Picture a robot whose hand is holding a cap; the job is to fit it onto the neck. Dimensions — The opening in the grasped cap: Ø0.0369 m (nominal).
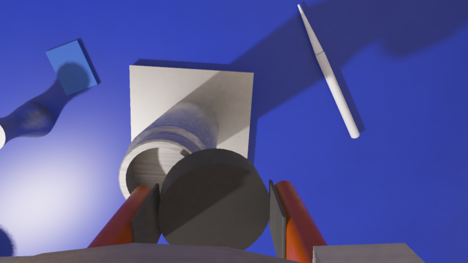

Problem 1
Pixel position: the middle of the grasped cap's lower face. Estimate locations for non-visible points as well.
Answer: (212, 194)
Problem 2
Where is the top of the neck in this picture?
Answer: (161, 181)
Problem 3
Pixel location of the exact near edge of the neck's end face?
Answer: (172, 143)
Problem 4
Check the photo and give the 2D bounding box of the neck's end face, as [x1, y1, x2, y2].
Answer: [119, 141, 202, 218]
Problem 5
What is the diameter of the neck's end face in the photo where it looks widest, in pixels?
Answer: 83 px
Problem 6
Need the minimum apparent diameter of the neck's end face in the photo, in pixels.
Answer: 75 px
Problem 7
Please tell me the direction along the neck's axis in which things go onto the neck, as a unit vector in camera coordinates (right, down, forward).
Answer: [-0.02, -0.24, 0.97]
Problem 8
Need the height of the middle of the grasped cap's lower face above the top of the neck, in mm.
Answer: 3.9 mm
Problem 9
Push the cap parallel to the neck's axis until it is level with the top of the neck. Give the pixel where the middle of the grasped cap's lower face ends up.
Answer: (213, 190)
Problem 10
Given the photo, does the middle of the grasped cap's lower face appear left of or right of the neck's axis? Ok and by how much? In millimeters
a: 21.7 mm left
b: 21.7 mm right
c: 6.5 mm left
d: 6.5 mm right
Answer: b
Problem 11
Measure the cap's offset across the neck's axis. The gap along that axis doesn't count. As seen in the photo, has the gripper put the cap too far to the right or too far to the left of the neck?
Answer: It has put it too far to the right.
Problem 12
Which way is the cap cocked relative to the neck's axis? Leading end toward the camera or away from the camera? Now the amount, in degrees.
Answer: toward, 3 deg
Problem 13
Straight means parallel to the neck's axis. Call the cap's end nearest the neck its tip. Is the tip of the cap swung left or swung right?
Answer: It's swung left.
